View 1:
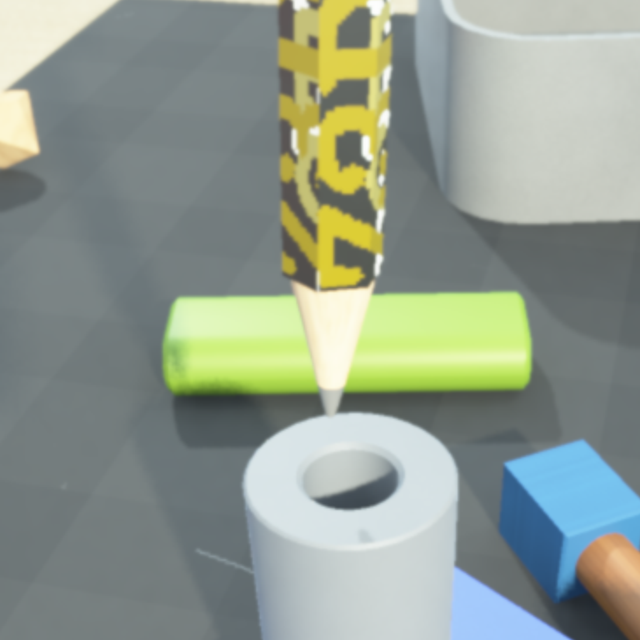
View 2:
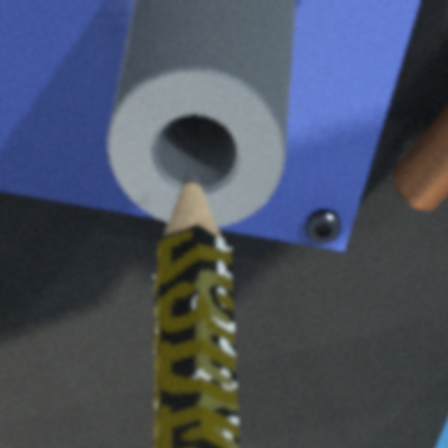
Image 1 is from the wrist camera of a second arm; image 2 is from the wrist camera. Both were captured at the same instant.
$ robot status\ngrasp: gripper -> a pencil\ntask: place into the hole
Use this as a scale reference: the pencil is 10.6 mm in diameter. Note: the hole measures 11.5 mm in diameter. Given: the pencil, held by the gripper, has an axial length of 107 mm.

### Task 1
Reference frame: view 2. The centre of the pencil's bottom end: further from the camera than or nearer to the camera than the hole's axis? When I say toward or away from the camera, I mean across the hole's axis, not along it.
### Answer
Nearer

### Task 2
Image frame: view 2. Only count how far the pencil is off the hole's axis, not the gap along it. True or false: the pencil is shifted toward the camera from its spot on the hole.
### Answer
True

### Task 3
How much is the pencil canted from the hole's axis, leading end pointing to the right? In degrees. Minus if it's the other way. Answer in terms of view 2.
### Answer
-5

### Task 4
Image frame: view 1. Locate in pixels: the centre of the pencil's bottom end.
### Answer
(330, 415)

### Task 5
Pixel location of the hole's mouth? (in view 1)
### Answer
(350, 474)

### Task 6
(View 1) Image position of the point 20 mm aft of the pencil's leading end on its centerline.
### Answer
(332, 246)

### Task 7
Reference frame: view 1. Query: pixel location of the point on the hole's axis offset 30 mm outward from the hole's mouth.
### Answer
(340, 237)

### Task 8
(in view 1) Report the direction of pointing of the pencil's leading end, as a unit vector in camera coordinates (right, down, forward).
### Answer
[-0.04, 0.77, 0.64]

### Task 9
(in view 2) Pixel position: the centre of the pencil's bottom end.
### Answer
(191, 173)

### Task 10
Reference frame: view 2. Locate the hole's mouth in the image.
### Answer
(196, 154)

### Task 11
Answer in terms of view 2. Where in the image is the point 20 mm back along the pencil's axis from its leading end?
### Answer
(192, 272)

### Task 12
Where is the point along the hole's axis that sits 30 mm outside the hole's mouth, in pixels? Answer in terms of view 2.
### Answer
(177, 300)

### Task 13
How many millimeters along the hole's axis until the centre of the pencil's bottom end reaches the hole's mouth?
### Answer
8 mm

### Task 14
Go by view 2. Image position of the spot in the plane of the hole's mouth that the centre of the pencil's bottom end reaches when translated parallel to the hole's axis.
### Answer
(195, 138)

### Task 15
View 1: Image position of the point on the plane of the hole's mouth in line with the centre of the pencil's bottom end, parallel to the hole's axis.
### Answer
(333, 467)
